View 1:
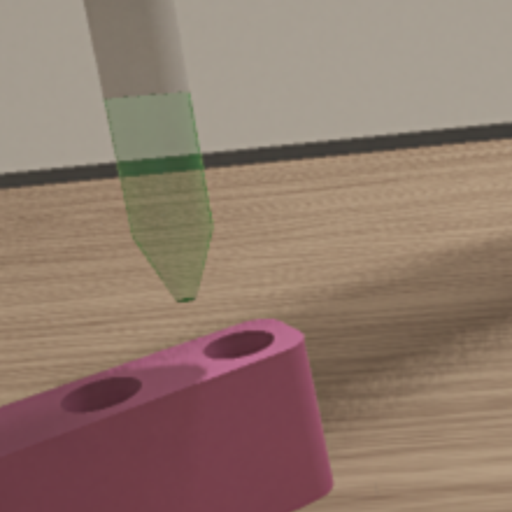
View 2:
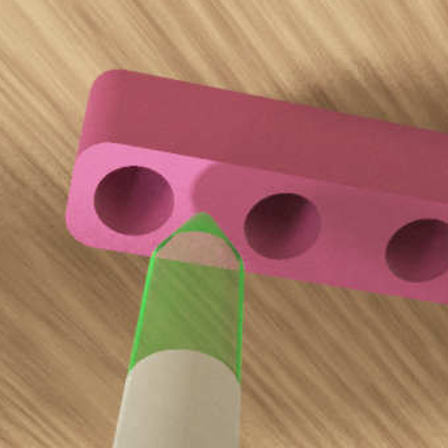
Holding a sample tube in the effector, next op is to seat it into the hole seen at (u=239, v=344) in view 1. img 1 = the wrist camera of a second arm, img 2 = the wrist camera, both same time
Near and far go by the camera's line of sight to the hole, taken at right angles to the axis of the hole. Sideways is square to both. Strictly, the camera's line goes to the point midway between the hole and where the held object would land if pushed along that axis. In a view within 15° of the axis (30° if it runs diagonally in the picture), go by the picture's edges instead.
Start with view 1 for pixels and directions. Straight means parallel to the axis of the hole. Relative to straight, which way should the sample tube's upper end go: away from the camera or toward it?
Its upper end should go toward the camera.
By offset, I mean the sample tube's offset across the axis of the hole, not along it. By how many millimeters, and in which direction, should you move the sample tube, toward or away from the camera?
15.6 mm away from the camera
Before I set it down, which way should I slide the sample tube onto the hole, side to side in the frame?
Right
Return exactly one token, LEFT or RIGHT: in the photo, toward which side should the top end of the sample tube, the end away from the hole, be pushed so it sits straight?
LEFT
